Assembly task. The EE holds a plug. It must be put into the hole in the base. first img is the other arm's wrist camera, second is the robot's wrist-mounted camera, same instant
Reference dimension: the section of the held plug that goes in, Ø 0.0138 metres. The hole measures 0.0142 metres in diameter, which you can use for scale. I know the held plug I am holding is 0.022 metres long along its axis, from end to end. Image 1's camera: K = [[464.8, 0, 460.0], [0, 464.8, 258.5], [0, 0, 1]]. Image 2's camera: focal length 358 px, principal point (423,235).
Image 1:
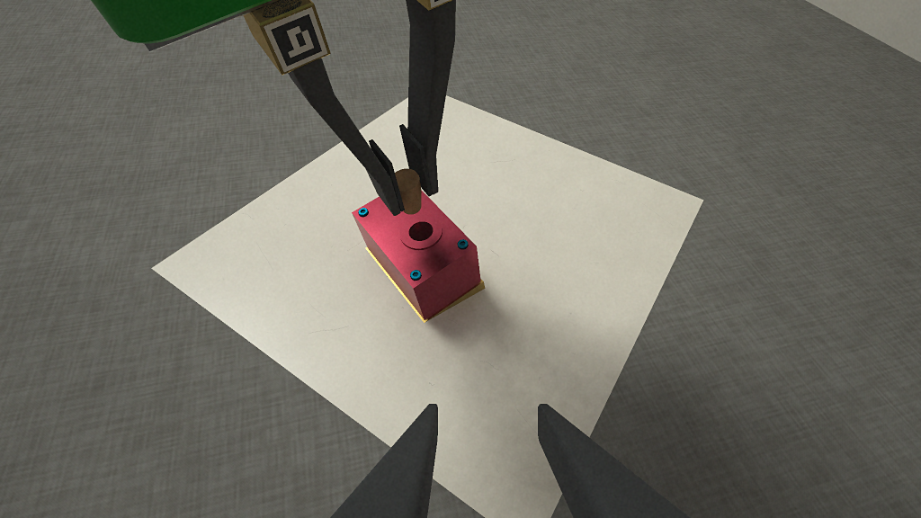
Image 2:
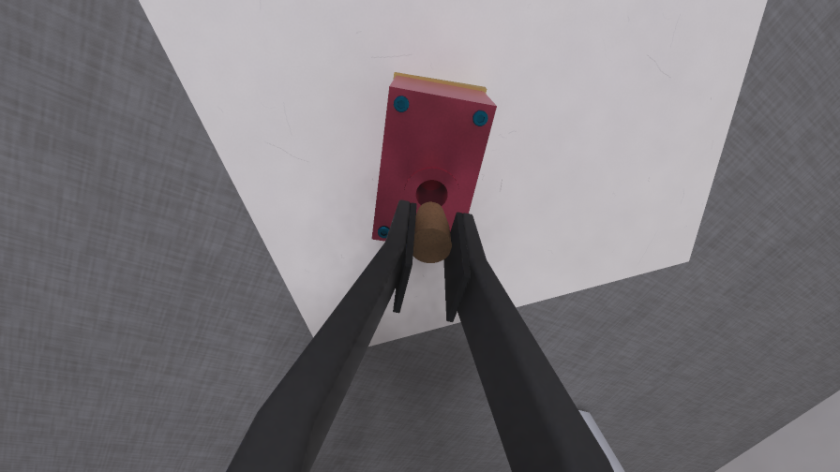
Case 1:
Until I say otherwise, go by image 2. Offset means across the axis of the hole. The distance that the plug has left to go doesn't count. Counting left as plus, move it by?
-0.7 mm
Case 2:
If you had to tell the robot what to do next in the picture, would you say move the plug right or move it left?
I'd say move it right.
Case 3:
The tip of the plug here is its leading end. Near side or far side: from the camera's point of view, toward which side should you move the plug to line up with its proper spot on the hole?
Far side
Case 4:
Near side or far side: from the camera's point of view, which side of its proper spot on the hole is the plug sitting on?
Near side
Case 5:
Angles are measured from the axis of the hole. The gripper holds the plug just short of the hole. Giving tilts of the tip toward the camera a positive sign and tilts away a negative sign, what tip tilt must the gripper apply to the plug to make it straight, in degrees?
-3.6°
